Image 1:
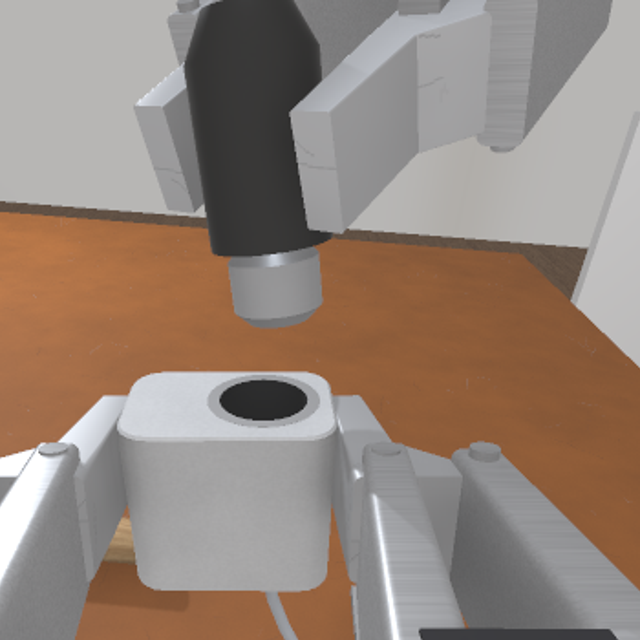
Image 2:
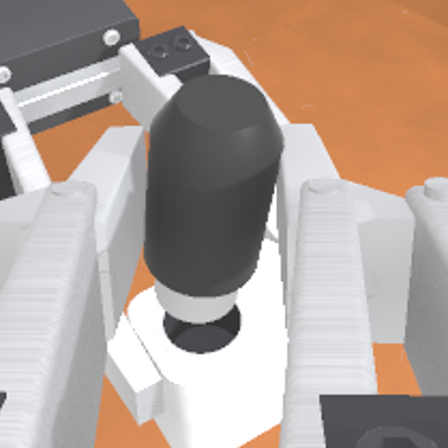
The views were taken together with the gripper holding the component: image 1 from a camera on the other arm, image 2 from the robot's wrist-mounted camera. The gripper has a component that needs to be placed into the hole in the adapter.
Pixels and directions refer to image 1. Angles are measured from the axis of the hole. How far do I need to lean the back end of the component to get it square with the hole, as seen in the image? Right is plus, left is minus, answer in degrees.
7°
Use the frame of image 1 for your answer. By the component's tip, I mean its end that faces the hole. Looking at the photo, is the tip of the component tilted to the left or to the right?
To the right.
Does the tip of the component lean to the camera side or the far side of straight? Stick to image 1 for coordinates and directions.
It leans to the camera side, by 5°.
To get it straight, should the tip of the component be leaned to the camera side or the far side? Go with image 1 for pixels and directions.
Lean it 5° to the far side.
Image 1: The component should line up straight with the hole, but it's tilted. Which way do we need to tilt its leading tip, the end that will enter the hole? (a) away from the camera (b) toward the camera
a
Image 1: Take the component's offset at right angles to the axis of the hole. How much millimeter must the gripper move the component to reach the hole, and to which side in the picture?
3.1 mm to the left
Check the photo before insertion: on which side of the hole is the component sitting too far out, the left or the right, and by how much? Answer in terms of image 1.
The right, 3.1 mm
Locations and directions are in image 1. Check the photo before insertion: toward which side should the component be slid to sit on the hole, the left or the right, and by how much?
The left, 3.1 mm
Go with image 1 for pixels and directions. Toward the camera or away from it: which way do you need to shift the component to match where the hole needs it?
Toward
